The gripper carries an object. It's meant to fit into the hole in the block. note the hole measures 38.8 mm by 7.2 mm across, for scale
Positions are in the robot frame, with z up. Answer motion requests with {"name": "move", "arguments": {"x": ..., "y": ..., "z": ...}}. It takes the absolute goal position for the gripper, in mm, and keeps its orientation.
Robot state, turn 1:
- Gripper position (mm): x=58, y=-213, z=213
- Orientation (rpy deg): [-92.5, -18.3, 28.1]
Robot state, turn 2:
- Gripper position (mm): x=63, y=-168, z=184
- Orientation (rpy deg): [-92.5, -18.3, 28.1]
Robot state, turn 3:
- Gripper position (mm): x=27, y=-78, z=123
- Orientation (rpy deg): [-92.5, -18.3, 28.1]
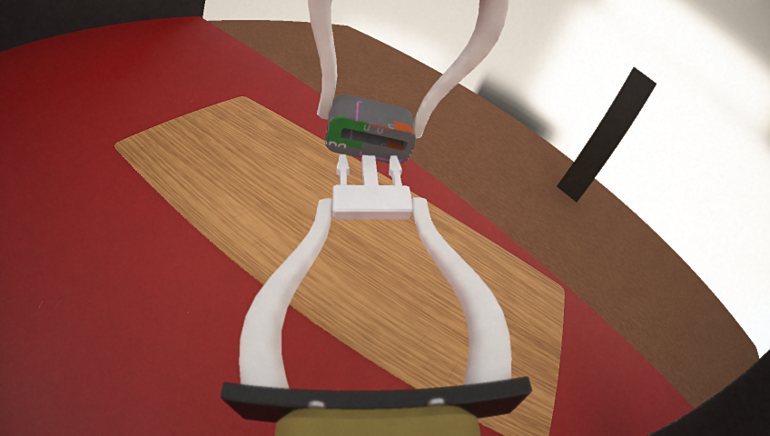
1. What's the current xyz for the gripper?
x=27, y=-78, z=123
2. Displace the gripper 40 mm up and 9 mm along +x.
{"name": "move", "arguments": {"x": 36, "y": -78, "z": 163}}
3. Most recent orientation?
[-92.5, -18.3, 28.1]
